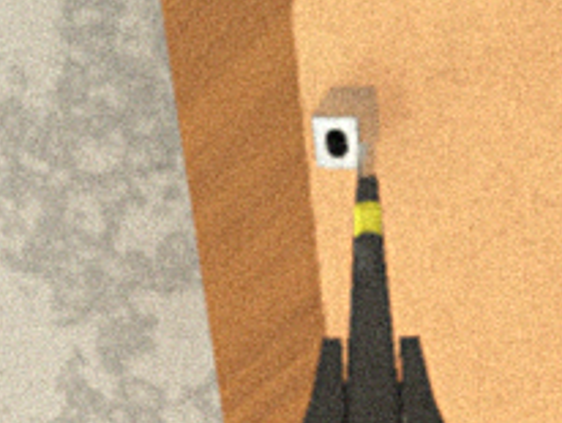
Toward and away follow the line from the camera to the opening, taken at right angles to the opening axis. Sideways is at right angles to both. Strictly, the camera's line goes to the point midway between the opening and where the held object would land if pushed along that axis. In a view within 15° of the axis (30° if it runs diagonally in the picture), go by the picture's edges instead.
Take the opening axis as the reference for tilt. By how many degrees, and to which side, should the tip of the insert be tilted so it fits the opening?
13° to the right

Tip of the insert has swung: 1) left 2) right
1

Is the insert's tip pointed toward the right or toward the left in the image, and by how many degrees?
Toward the left, 13°

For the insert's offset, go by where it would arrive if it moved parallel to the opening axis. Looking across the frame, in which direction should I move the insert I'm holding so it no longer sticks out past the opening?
To the left.

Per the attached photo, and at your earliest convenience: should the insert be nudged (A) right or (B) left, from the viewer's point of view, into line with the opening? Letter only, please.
B

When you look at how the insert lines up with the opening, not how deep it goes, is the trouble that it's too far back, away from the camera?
No

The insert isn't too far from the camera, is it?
No, it isn't.
